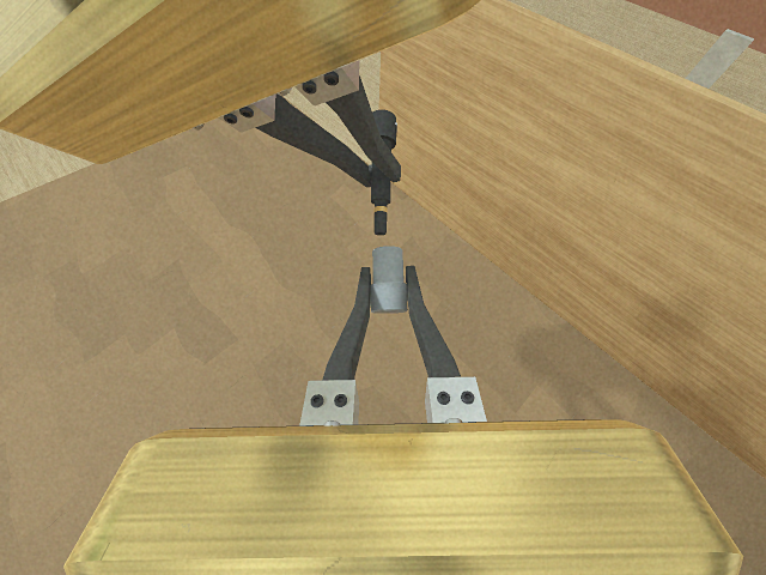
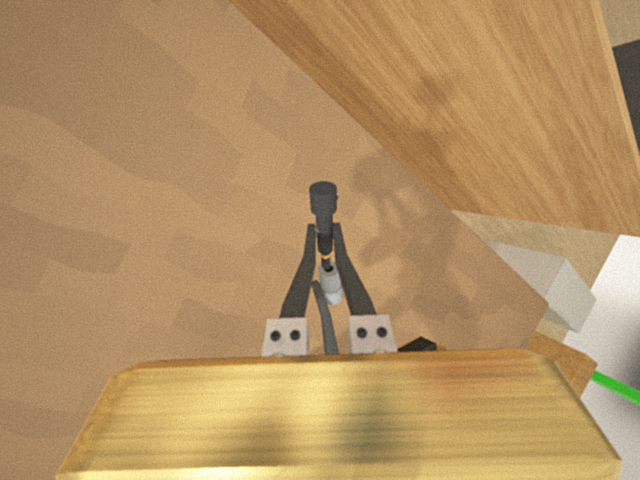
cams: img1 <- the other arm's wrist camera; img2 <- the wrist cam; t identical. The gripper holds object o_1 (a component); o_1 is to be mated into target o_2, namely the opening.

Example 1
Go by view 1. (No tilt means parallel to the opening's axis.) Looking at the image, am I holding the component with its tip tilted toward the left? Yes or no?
Yes
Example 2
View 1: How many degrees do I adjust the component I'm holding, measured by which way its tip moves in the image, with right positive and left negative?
2°
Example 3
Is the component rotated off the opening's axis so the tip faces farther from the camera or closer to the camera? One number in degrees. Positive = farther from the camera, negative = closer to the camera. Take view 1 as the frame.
3
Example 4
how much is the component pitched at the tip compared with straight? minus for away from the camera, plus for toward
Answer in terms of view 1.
-3°
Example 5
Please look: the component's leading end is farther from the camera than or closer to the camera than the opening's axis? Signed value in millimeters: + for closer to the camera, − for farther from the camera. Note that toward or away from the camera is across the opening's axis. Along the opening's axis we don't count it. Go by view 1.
4.0
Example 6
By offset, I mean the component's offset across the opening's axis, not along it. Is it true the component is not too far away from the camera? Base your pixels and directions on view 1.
Yes
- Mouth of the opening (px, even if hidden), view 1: (387, 250)
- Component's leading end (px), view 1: (380, 234)
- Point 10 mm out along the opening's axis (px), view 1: (386, 232)
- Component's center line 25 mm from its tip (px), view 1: (381, 188)
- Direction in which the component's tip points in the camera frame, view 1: [-0.01, 0.99, -0.11]
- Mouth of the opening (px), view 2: (328, 268)
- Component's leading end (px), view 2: (326, 266)
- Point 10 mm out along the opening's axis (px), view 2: (327, 259)
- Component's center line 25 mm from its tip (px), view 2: (325, 240)
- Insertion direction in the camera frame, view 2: [0.10, 0.76, 0.64]
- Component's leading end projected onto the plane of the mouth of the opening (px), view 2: (326, 273)
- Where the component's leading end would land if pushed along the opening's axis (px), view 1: (380, 248)
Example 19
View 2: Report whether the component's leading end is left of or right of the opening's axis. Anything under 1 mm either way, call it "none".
Left
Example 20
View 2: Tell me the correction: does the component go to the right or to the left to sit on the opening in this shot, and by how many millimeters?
To the right, 1.8 millimeters
